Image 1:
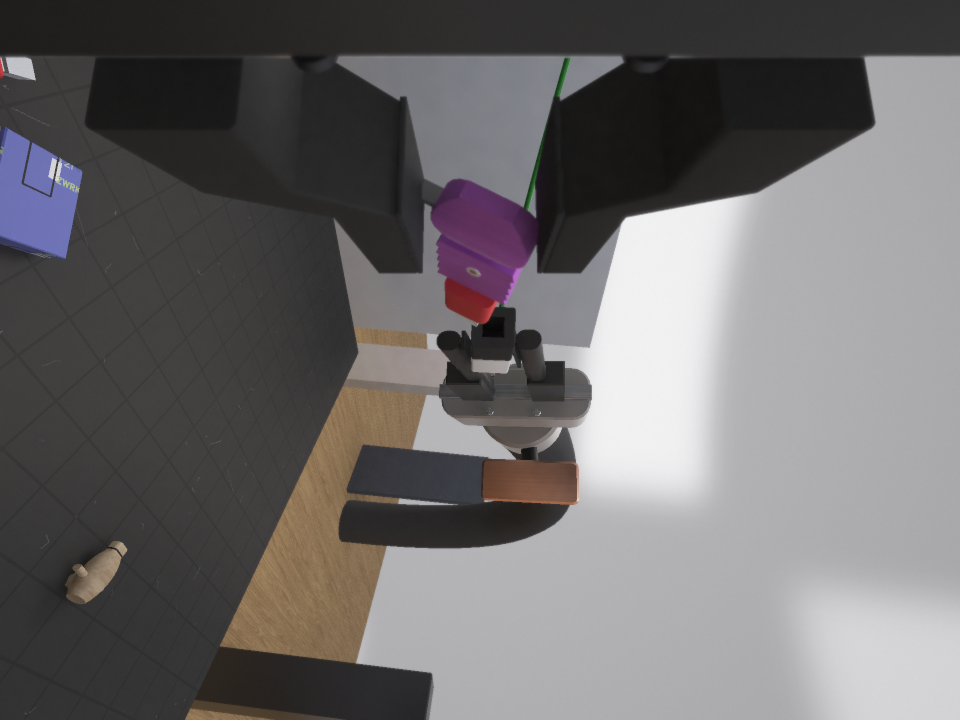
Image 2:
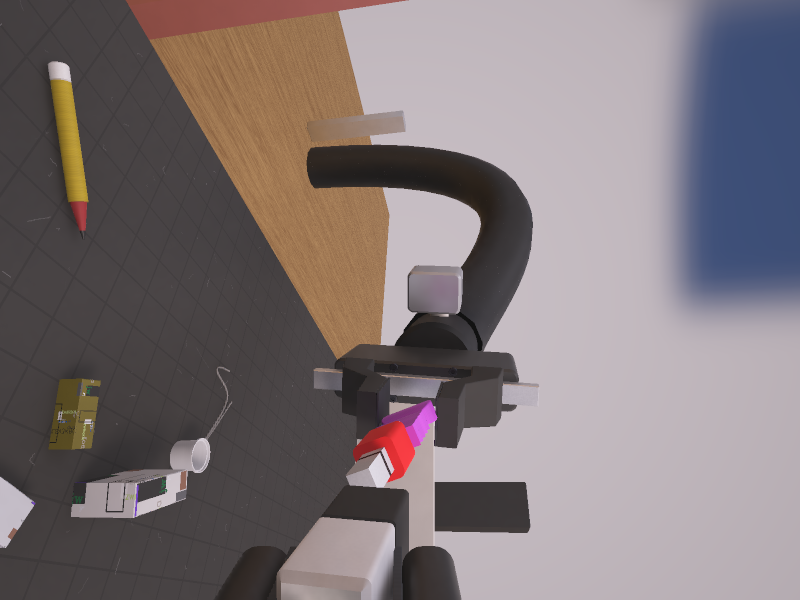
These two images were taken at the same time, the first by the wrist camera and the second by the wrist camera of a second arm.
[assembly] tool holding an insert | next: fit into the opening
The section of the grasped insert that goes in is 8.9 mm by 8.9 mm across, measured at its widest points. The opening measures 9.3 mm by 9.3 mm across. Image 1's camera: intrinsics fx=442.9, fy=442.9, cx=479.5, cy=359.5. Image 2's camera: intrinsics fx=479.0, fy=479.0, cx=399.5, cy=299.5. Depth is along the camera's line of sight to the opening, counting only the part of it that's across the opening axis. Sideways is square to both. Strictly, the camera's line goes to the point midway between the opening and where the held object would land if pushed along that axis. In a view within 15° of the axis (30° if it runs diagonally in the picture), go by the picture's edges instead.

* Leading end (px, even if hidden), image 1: (471, 312)
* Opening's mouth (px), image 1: (493, 326)
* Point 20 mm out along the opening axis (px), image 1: (495, 308)
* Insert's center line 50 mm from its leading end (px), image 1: (480, 256)
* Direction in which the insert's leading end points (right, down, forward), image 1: [-0.07, 0.19, 0.98]
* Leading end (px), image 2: (362, 484)
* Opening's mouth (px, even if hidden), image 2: (375, 520)
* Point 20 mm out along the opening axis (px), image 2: (390, 492)
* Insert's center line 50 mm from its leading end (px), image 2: (400, 431)
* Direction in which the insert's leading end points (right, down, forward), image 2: [-0.24, 0.07, -0.97]
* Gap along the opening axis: 20.0 mm
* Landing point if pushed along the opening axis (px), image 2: (343, 511)
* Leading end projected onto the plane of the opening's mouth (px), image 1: (471, 329)

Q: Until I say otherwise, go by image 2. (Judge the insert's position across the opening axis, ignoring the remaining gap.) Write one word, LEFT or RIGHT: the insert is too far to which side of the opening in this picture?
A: LEFT

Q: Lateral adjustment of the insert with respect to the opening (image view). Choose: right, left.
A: Right

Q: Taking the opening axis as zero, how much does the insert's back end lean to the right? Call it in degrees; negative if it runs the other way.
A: 1

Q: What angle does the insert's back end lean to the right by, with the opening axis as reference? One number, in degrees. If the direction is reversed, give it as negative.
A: 1

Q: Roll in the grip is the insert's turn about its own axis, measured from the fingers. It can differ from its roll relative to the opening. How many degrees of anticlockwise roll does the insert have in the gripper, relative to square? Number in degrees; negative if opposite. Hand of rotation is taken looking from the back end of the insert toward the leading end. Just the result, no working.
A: -26

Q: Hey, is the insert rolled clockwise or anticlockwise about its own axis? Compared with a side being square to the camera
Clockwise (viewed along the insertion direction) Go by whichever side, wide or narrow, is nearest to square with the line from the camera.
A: Anticlockwise

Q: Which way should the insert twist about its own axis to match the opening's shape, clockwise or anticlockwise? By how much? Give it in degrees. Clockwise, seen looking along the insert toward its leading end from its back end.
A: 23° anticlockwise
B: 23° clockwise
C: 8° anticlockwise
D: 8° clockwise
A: A

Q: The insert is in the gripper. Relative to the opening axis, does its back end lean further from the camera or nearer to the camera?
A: Nearer

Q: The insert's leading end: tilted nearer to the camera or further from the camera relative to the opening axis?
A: Further
